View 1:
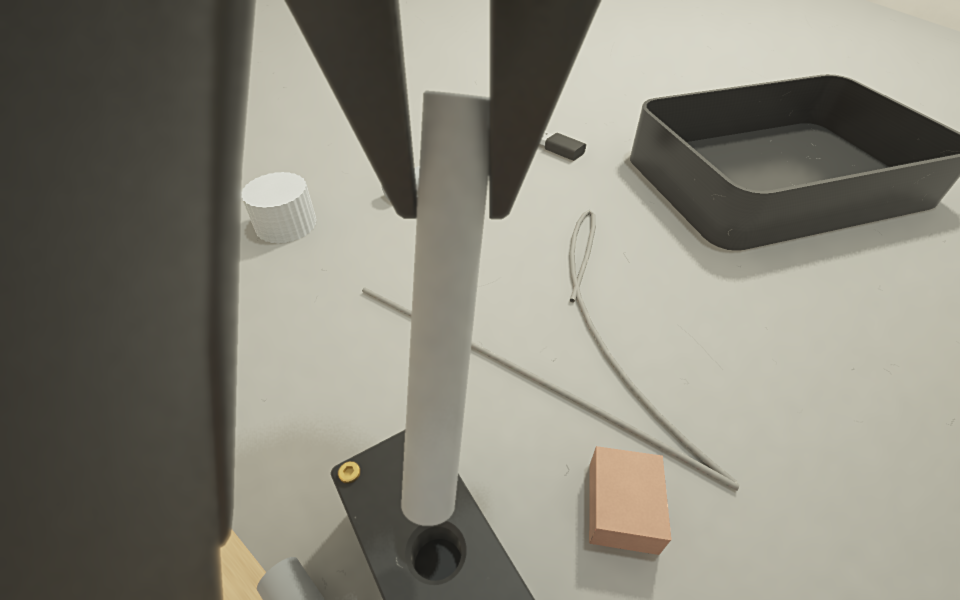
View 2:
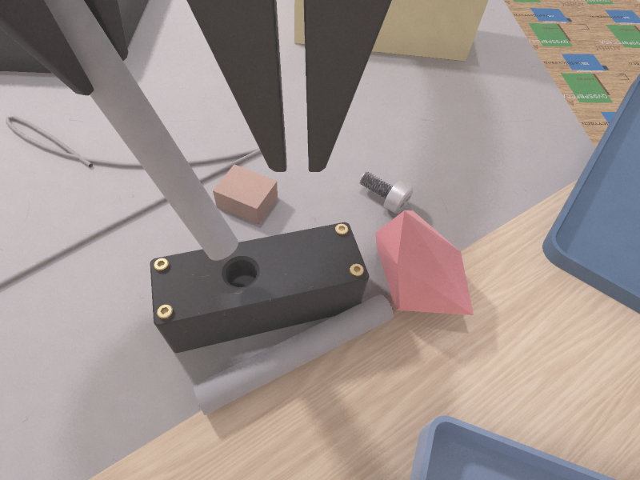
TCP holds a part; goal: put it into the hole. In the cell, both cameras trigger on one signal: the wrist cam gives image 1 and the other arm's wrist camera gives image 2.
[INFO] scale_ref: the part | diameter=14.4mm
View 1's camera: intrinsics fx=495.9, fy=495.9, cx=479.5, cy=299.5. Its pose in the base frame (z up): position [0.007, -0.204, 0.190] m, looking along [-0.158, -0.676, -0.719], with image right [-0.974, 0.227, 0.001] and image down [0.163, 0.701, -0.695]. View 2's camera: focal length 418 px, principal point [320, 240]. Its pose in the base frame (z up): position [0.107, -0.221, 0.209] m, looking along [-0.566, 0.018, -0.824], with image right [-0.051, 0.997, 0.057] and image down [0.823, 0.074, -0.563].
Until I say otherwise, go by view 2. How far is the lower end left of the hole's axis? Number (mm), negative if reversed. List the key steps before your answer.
Lower end at [223, 248], hole at [240, 271]
Gap along the axis ≈ 19.7 mm
Pushed straight in, it lands at [228, 270]
Its miss has a component of 11.6 px left
Scale that way ≈ 2.15 px/mm
Offset = 11.6 / 2.15 = 5.4 mm
=> 5.4
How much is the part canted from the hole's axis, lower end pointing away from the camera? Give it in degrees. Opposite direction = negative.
-19
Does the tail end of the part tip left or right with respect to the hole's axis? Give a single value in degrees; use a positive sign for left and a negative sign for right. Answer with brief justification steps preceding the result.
Lower end at [223, 248]
50 mm back along its center line: [157, 153]
If it were straight, that would be at [203, 166]
The difference has a component of 43.7 px left
At about 2.98 px/mm, that's 43.7 / 2.98 = 14.7 mm
Its tail end leans asin(14.7 / 50) = 17° that way, so its lower end points right
=> 17
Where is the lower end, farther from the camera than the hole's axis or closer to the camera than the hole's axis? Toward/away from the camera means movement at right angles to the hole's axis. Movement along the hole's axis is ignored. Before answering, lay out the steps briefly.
View 2: lower end at [223, 248], hole at [240, 271]
View 1: lower end at [428, 504], hole at [435, 550]
Let g be the gap along the axis, d the offset away from view 2's camera, and s the offset to the right in view 2
s ≈ -5.4 mm
In view 2 it looks 11.7 mm out along the axis: 0.51 g + 0.86 d + 0.02 s = 11.7
In view 1 it looks 0.3 mm across the axis (right is positive): 0.95 d + 0.31 s = 0.3
Solving: g = 19.6 mm, d = 2.1 mm
=> Farther
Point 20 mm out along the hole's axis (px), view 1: [431, 525]
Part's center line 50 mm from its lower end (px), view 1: [441, 339]
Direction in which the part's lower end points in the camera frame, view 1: [-0.10, 0.93, 0.36]
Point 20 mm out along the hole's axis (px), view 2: [236, 248]
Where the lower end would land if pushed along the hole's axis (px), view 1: [433, 530]
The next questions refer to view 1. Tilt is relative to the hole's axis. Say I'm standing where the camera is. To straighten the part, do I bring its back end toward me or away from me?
Toward
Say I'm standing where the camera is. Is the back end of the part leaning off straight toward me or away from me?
Away
